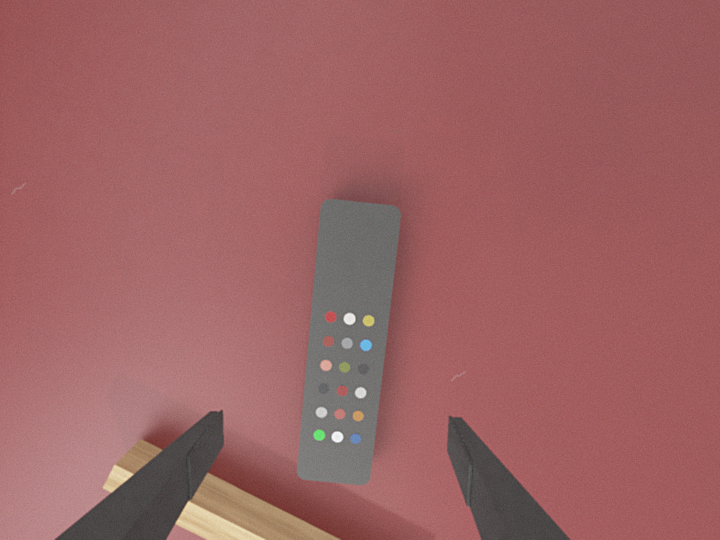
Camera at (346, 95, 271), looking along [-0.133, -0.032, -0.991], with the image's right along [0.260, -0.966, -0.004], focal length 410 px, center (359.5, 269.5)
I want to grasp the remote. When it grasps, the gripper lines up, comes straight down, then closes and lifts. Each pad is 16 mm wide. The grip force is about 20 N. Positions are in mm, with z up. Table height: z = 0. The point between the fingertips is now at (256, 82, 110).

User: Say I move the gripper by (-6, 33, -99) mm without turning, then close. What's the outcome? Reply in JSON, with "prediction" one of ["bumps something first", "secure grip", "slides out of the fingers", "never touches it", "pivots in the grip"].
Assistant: {"prediction": "bumps something first"}

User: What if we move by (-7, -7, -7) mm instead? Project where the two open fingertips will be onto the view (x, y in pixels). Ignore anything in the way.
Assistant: (242, 437) and (456, 442)

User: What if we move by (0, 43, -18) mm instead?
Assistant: (146, 384) and (350, 389)

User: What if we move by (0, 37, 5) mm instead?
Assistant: (130, 411) and (362, 417)
